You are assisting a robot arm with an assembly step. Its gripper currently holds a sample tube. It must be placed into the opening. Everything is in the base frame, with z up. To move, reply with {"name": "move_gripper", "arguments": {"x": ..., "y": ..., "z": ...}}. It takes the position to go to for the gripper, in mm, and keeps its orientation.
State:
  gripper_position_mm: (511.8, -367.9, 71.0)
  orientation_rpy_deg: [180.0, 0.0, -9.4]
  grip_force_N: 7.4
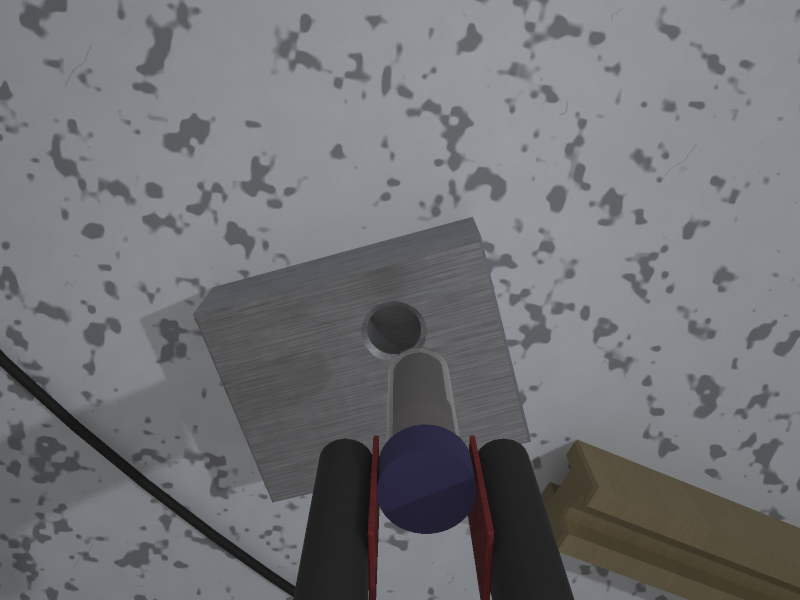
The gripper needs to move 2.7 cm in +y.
{"name": "move_gripper", "arguments": {"x": 511.8, "y": -340.9, "z": 71.0}}
